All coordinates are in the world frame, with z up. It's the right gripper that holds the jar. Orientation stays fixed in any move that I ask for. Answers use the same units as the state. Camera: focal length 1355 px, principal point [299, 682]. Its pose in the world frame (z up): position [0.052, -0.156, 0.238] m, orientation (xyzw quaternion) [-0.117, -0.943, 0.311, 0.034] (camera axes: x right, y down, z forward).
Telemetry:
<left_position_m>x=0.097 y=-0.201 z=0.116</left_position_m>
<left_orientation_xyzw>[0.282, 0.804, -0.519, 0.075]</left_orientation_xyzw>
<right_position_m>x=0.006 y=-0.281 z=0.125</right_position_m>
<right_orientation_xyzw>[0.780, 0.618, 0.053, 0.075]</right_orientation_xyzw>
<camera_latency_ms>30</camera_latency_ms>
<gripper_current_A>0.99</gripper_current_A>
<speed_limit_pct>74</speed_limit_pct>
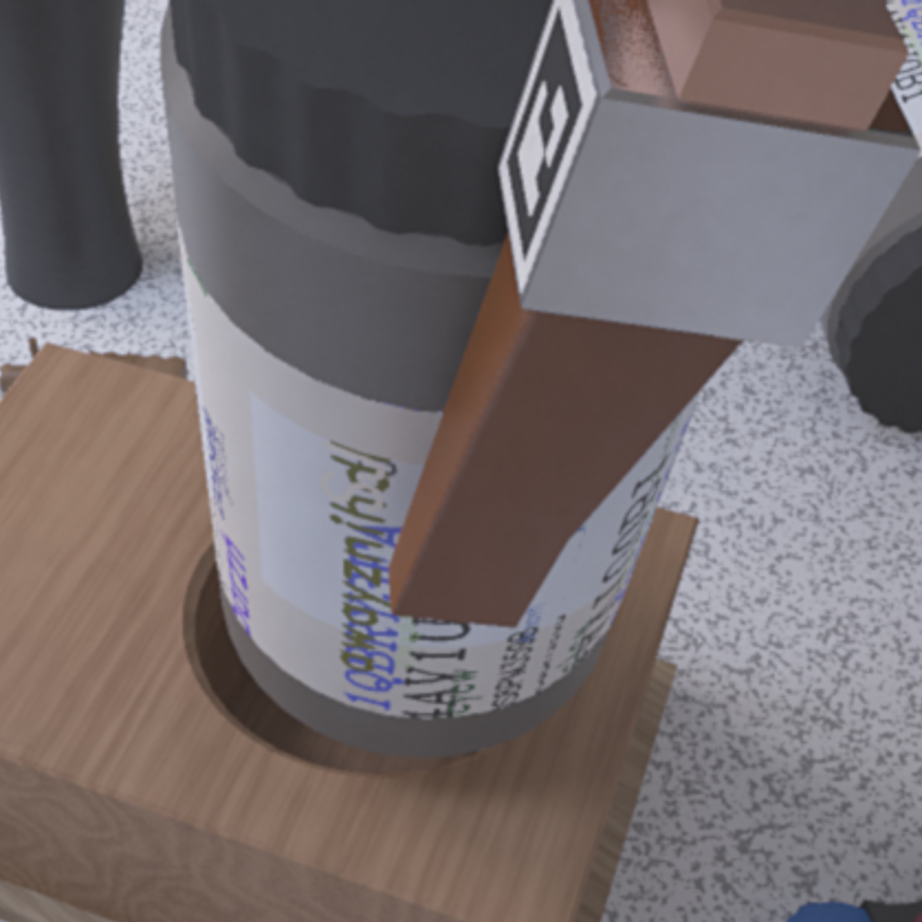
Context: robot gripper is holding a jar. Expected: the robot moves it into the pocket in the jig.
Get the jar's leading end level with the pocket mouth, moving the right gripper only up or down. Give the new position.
x=0.006 y=-0.281 z=0.108
